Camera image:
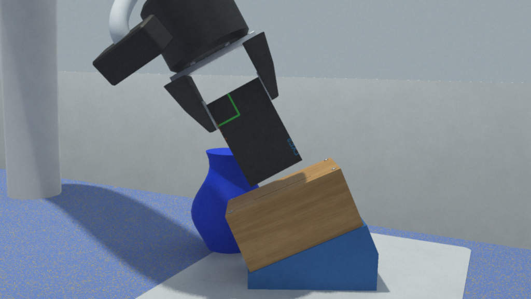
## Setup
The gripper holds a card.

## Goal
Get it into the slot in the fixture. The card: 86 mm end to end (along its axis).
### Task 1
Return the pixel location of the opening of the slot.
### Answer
(282,187)

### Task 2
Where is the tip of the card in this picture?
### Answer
(276,173)

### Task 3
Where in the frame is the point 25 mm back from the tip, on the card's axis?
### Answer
(263,149)

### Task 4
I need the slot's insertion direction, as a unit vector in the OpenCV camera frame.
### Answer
[0.39, 0.91, 0.14]

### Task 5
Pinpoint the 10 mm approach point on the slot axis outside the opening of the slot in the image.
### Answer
(278,177)

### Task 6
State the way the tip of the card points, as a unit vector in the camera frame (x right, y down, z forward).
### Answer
[0.47, 0.88, 0.09]

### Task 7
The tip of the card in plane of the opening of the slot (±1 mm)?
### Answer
no

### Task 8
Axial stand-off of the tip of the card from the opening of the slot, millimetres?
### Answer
12.8 mm

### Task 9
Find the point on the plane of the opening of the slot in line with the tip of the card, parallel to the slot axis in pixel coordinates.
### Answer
(281,186)

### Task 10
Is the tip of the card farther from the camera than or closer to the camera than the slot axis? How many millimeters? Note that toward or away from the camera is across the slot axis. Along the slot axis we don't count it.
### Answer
Can't tell exactly from this view: somewhere between 8.0 mm closer and 10.0 mm farther. I'd look again from closer, or from another side.

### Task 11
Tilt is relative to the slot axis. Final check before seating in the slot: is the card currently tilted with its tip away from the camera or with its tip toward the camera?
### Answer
It is tilted with its tip 3° toward the camera.

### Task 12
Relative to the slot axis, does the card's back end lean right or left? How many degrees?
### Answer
5° left

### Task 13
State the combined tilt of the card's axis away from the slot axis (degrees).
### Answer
6
